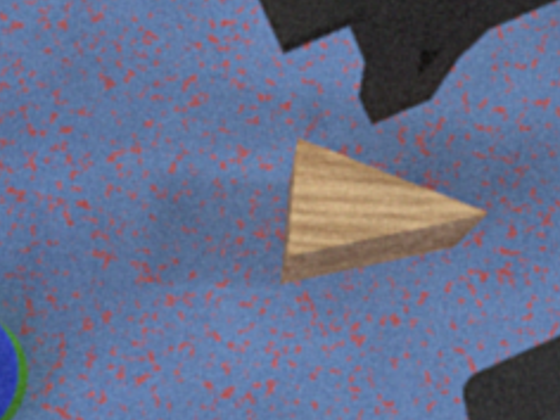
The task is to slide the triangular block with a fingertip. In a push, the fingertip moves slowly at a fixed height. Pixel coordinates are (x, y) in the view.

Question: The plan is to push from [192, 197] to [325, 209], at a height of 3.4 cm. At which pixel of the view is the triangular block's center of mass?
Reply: [348, 221]

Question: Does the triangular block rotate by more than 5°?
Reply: No
